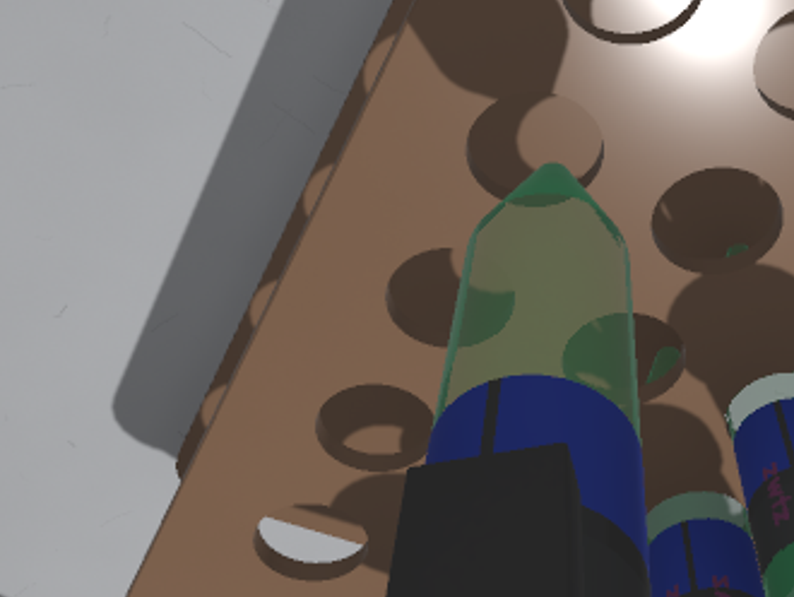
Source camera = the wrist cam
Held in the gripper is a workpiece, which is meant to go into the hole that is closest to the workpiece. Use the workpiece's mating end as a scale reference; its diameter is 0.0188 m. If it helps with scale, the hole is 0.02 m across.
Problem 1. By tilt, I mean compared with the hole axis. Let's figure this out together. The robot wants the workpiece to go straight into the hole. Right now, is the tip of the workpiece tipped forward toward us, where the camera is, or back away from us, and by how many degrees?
Back away from us, 4 degrees.

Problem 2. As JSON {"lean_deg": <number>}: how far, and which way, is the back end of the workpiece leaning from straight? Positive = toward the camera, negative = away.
{"lean_deg": 4}

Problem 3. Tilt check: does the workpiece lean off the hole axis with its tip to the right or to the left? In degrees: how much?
Right, 3°

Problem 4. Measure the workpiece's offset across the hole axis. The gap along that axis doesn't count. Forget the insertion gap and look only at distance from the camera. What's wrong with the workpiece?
Too close to the camera.

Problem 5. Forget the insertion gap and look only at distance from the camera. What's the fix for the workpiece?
Move it away from the camera.
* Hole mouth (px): [535, 150]
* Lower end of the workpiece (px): [552, 177]
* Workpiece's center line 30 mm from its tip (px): [541, 350]
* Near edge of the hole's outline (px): [534, 91]
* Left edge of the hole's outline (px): [465, 152]
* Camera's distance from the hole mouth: 13.9 cm
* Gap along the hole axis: 11 mm
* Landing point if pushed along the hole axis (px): [551, 128]
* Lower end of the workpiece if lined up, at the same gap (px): [535, 201]
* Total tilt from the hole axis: 5°
